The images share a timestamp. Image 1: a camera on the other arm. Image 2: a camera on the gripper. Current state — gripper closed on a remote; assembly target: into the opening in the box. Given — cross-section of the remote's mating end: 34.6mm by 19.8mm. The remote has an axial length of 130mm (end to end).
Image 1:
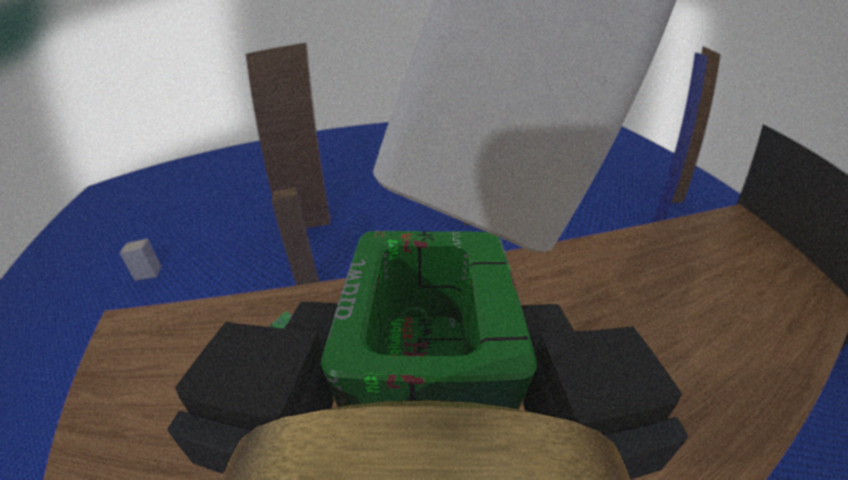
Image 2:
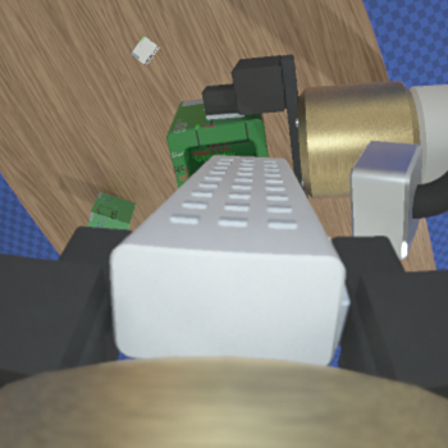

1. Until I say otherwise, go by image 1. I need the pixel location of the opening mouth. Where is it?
x=424, y=287
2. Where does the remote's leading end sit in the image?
x=472, y=170
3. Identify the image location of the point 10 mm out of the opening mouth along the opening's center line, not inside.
x=424, y=251
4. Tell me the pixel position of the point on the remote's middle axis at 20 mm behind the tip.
x=530, y=37
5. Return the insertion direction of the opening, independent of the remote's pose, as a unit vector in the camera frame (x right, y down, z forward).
[0.00, 0.85, 0.53]
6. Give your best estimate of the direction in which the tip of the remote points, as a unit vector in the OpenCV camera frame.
[-0.34, 0.79, 0.51]
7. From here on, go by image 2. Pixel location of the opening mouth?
x=221, y=163
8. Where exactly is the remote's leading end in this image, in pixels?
x=248, y=179
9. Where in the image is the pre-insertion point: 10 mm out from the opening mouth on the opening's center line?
x=220, y=172
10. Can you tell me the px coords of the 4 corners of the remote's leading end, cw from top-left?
x=211, y=156, x=287, y=159, x=284, y=201, x=209, y=197
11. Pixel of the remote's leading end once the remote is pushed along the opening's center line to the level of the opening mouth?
x=246, y=147
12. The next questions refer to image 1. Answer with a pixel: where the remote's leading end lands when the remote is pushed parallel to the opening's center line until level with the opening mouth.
x=458, y=334
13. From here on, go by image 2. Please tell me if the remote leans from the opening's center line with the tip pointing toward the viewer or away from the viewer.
away
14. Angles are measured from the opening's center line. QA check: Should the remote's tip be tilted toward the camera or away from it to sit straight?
The tip should be tilted 20° toward the camera.
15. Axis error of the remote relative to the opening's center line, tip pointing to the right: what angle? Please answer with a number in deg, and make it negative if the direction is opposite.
3
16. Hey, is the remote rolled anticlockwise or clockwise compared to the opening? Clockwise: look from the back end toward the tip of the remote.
clockwise
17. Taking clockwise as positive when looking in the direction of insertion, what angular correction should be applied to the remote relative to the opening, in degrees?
-10°
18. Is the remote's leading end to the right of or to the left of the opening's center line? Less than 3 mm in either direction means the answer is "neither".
right
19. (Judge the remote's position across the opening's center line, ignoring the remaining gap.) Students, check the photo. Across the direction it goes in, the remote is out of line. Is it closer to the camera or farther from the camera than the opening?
Closer
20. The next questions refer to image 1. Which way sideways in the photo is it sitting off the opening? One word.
right
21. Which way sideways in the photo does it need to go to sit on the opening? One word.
left
